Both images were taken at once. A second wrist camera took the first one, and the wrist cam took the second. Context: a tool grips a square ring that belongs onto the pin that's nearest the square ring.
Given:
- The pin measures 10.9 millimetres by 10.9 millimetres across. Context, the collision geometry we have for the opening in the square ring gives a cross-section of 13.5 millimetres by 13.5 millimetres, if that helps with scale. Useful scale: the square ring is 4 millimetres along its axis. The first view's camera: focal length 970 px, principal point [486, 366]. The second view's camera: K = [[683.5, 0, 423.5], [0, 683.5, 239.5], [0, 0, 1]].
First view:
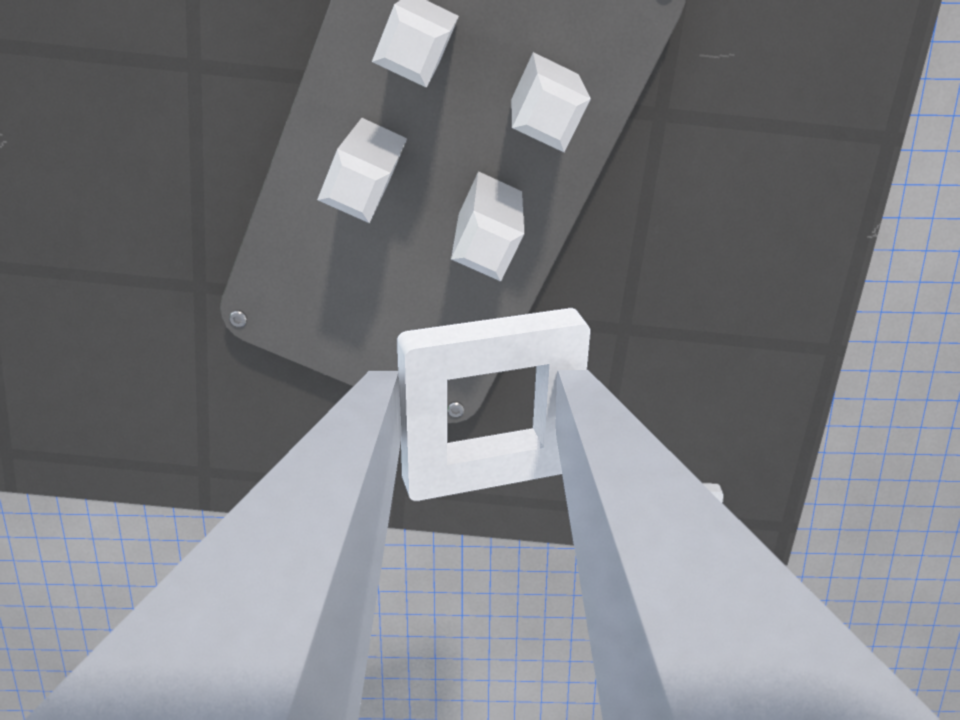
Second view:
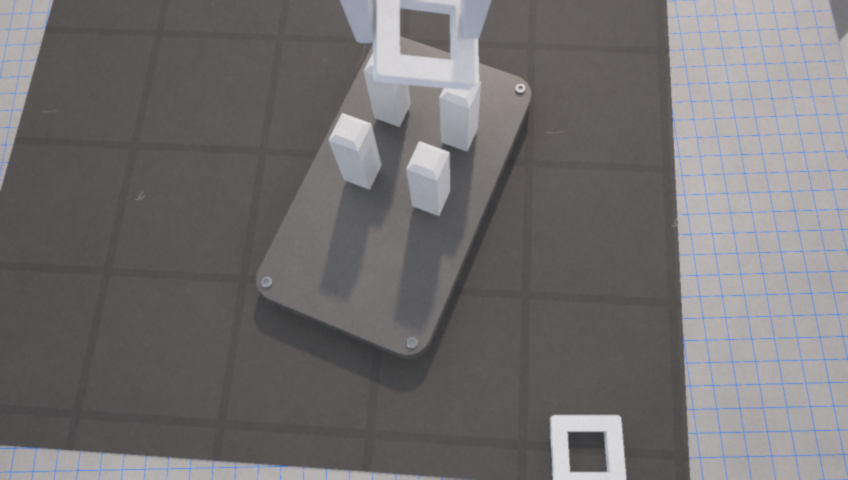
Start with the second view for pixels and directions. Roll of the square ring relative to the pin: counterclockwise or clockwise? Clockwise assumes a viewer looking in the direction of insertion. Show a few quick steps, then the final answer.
Across its leading end, its midline runs from [372, 32] to [471, 43]
Matched to the pin, that would run from [377, 12] to [467, 63]
So it's rolled about 25° counterclockwise
Final answer: counterclockwise

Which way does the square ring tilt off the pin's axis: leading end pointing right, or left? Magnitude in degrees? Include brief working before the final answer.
Leading end at [422, 38]
10 mm back along its center line: [435, 18]
If it were straight, that would be at [421, 11]
The difference has a component of 13.9 px right
At about 4.54 px/mm, that's 13.9 / 4.54 = 3.1 mm
Its back end leans asin(3.1 / 10) = 18° that way, so its leading end points left
Final answer: left, 18 degrees

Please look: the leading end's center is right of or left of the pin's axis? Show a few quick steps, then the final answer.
Leading end at [422, 38], pin at [427, 158]
Gap along the axis ≈ 66.0 mm
Pushed straight on, it lands at [431, 157]
Its miss has a component of 3.9 px right
Scale that way ≈ 3.07 px/mm
Offset = 3.9 / 3.07 = 1.3 mm
Final answer: right

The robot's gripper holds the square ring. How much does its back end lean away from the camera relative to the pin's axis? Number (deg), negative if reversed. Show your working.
Leading end at [422, 38]
10 mm back along its center line: [435, 18]
If it were straight, that would be at [421, 11]
The difference has a component of 6.6 px closer to the camera
At about 3.85 px/mm, that's 6.6 / 3.85 = 1.7 mm
Its back end leans asin(1.7 / 10) = 10° that way, so its leading end points farther from the camera
Final answer: -10

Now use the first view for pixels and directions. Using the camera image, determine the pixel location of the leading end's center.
[487, 396]

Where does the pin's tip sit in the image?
[487, 249]

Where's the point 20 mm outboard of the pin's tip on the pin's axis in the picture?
[485, 283]

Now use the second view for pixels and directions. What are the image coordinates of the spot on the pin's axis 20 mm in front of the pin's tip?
[425, 129]

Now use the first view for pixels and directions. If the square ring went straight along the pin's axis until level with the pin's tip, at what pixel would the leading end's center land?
[493, 248]
